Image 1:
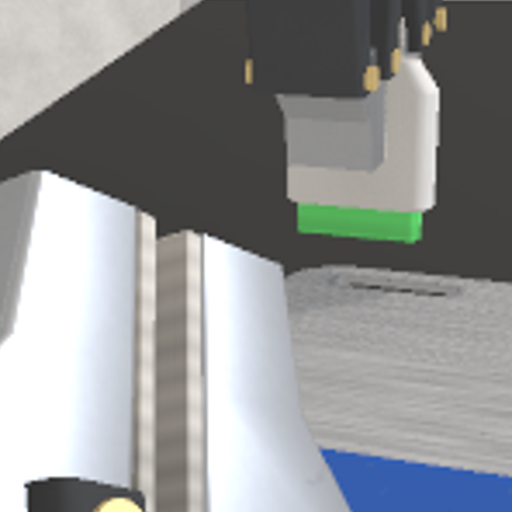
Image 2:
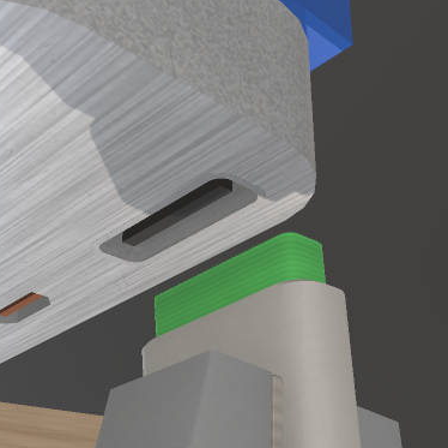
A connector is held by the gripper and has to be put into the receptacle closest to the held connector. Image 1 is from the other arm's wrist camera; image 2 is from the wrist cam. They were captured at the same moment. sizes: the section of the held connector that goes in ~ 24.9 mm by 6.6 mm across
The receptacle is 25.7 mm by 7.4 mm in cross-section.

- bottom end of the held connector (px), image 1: (358, 234)
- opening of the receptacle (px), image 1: (396, 285)
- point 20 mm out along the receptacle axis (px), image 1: (399, 189)
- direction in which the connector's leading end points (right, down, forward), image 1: [-0.01, 0.97, 0.23]
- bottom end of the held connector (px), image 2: (233, 272)
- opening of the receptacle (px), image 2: (174, 223)
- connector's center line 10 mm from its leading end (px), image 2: (239, 349)
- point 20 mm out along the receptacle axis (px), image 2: (176, 368)
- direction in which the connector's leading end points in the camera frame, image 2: [-0.09, -0.96, 0.25]
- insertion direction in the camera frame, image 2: [-0.05, -0.96, 0.28]
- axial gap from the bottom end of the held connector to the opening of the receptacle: 9.4 mm
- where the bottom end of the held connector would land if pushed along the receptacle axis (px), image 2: (231, 203)
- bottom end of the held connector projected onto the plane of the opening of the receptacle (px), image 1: (357, 278)
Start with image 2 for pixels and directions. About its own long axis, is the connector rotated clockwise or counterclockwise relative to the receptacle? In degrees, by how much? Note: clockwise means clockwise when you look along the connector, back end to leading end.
0°
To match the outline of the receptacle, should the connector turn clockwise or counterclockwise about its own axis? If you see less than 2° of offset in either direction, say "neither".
neither
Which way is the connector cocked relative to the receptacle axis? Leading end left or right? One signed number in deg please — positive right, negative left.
-2
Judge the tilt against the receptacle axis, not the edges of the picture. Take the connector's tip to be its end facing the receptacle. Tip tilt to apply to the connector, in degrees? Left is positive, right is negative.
-2°
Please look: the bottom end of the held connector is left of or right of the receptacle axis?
right
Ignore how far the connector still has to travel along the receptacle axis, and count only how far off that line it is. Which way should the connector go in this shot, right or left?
It should go left.
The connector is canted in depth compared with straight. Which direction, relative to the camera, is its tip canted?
Toward the camera
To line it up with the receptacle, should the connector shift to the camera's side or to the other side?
the other side
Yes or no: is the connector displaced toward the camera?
Yes
